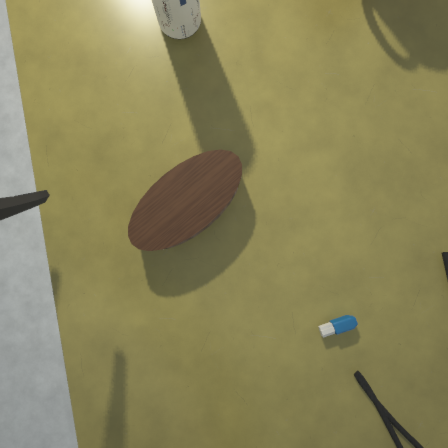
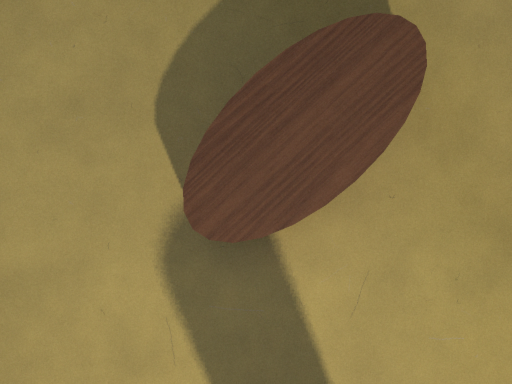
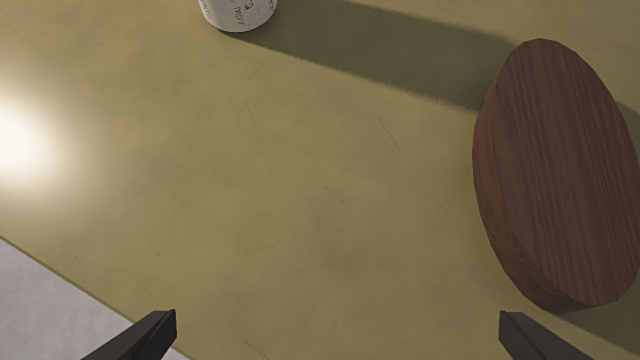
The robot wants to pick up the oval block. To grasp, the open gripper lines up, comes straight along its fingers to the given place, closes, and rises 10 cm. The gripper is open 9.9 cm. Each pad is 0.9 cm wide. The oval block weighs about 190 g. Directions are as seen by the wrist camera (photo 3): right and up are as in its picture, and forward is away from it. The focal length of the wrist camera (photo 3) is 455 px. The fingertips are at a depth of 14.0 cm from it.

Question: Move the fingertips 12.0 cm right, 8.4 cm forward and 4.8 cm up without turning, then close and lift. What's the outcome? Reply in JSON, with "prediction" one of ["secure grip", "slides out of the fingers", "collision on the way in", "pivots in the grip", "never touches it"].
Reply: {"prediction": "never touches it"}
